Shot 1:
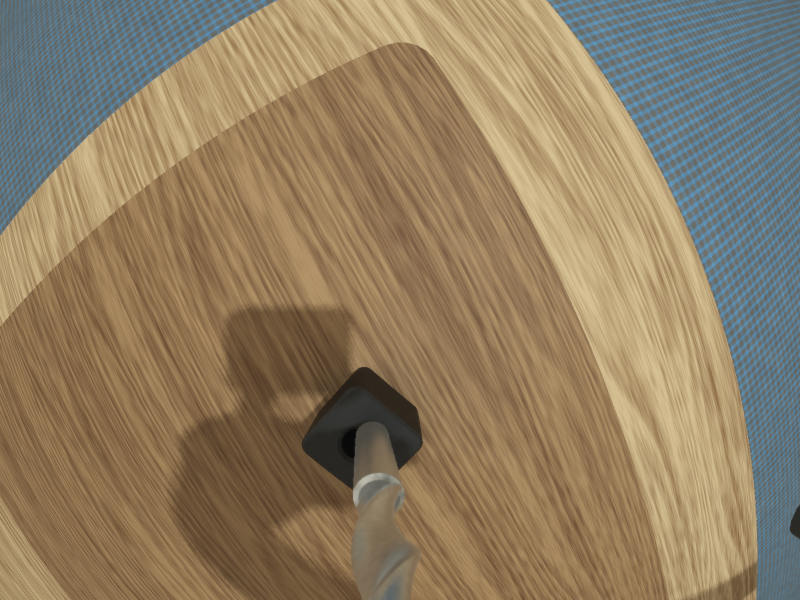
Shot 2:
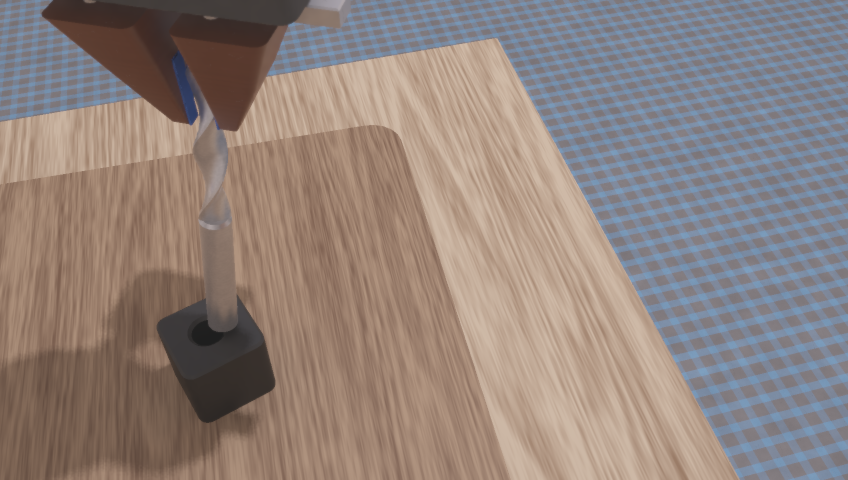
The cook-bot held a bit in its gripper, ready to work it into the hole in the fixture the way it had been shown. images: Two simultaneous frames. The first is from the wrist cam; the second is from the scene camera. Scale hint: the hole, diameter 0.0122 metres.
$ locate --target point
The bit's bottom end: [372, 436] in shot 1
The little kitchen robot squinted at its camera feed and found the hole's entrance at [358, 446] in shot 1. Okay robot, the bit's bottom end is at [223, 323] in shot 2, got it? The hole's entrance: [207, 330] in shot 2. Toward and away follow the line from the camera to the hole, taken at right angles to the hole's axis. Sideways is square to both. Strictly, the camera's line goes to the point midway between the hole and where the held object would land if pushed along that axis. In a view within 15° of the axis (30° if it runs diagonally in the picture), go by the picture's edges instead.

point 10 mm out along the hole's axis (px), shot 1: [355, 458]
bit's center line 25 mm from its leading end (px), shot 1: [374, 458]
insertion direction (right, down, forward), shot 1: [-0.01, -0.05, 1.00]
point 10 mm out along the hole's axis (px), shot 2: [201, 314]
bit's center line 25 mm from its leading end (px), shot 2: [219, 276]
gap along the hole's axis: 1 mm
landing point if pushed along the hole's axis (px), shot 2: [223, 324]
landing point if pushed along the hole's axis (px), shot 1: [372, 435]
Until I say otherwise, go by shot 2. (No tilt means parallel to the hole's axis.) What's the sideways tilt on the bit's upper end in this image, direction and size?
Right, 9°
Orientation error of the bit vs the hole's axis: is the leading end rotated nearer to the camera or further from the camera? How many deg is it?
3 deg nearer
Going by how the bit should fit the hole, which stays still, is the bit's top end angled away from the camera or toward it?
The top end is angled 3 degrees away from the camera.
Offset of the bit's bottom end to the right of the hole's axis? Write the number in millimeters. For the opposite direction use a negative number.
7
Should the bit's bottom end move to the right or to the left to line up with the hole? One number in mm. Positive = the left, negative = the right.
7
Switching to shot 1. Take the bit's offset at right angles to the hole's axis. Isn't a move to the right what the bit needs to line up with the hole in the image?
No
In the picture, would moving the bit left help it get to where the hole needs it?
Yes
